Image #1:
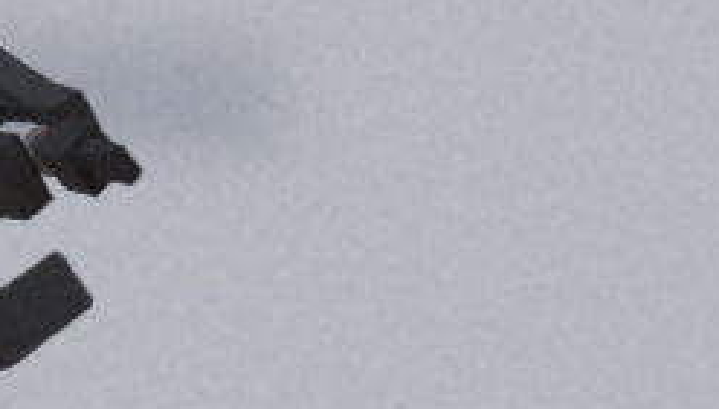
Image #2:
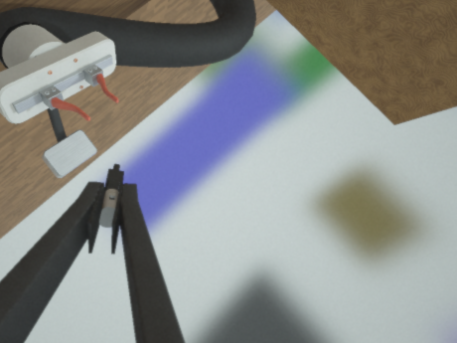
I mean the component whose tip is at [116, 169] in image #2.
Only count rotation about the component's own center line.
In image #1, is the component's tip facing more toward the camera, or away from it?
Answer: toward
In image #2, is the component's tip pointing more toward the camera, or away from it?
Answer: away
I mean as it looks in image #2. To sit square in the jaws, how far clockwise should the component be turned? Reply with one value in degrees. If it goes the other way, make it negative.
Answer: -10
